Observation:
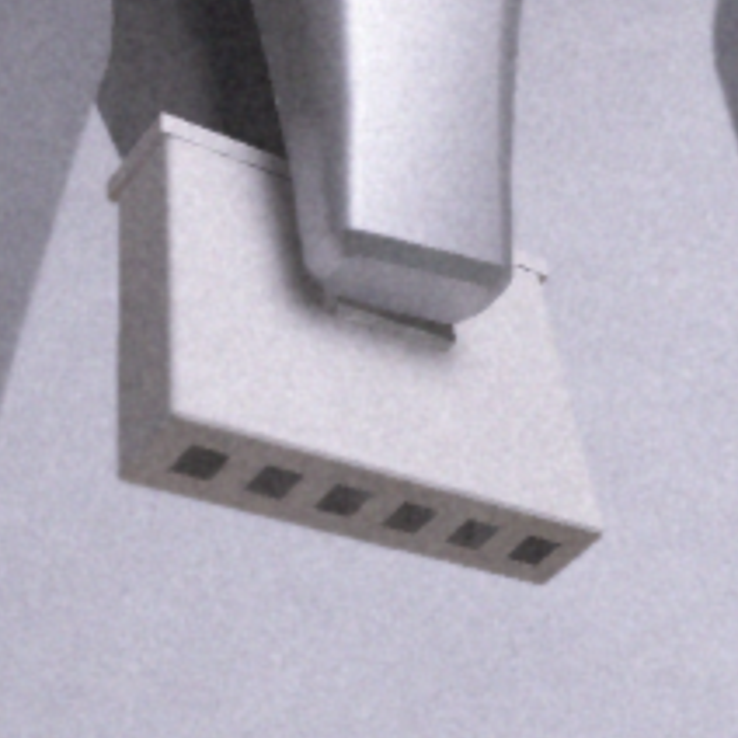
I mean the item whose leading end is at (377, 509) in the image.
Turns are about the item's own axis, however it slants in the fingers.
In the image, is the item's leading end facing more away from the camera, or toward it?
Toward

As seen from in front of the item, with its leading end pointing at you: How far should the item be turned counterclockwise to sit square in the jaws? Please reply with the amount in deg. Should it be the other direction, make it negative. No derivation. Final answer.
6
